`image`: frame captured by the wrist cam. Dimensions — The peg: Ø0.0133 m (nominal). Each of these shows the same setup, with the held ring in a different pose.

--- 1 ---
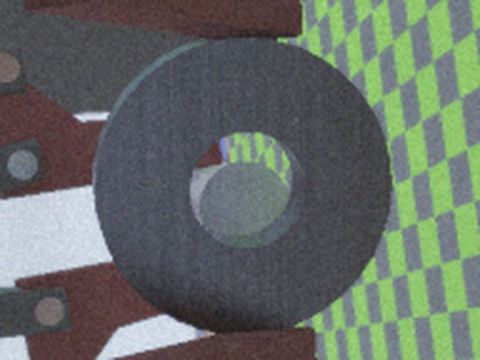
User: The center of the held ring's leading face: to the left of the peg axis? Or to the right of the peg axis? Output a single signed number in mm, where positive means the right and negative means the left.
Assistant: -4.3
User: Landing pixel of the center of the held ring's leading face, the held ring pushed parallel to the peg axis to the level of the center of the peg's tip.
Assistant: (215, 182)

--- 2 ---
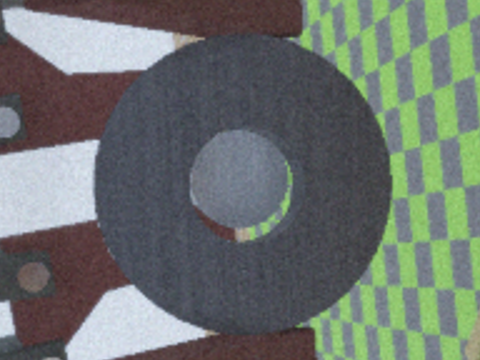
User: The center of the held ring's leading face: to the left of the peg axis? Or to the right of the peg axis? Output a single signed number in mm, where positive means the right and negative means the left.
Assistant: -2.0
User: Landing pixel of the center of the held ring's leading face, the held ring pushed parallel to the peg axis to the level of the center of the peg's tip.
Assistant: (225, 178)

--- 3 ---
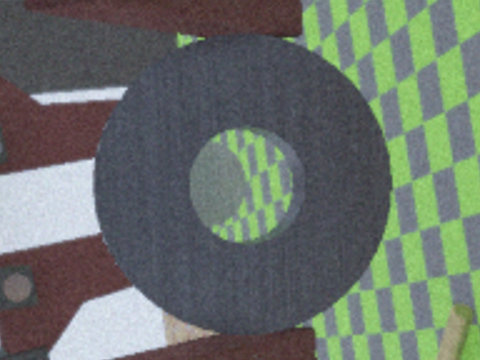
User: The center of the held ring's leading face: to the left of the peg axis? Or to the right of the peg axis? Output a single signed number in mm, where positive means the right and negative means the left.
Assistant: -0.3
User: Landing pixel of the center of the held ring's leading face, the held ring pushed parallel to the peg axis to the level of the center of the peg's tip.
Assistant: (201, 184)

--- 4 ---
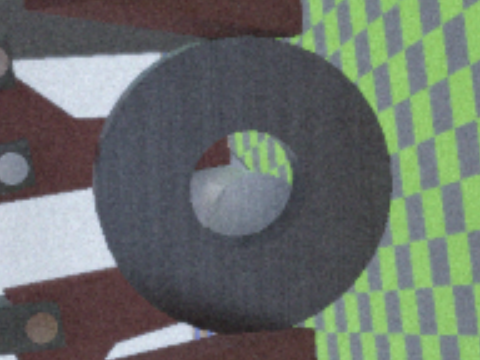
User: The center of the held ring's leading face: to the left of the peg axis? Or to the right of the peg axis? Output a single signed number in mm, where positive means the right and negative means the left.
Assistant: -3.5
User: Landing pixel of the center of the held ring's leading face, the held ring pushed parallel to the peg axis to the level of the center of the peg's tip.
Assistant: (232, 180)

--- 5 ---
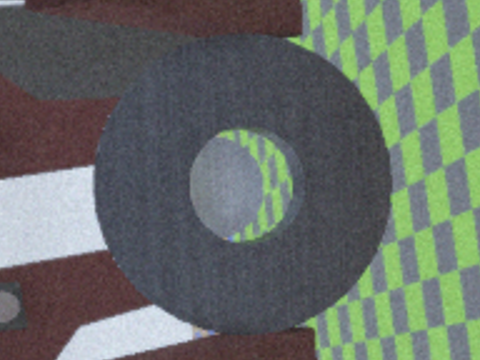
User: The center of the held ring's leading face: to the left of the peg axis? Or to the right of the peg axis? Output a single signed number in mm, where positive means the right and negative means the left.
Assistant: +2.2
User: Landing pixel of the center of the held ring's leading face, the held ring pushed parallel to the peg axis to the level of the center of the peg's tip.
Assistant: (230, 187)

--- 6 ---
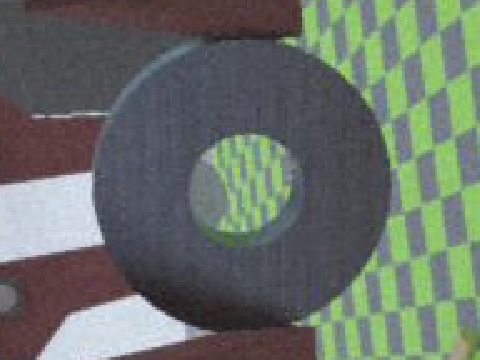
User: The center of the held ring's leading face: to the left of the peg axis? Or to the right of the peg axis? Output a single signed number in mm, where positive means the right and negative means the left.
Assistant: +3.0
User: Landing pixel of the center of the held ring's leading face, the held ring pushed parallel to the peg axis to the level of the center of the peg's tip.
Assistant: (204, 182)

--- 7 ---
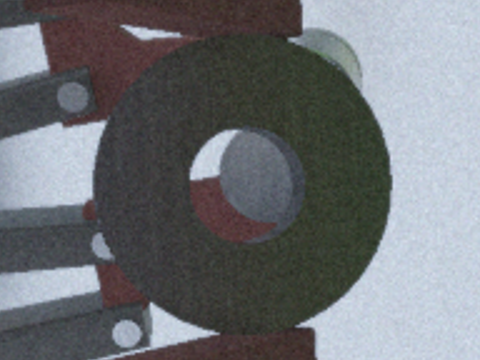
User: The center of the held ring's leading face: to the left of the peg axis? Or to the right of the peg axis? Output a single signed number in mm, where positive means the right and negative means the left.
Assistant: -3.3
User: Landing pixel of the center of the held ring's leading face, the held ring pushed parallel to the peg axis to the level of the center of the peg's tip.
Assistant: (244, 174)

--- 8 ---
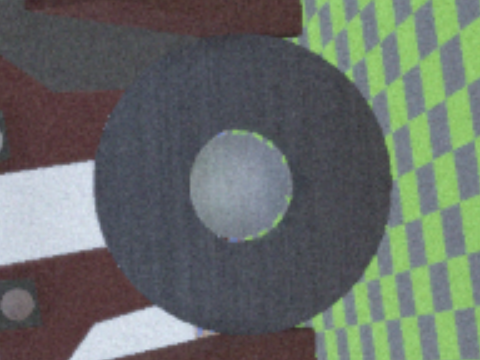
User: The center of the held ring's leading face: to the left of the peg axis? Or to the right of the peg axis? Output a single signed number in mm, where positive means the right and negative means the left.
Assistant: 0.0
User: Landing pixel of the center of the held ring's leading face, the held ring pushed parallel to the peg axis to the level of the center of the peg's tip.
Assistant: (235, 186)
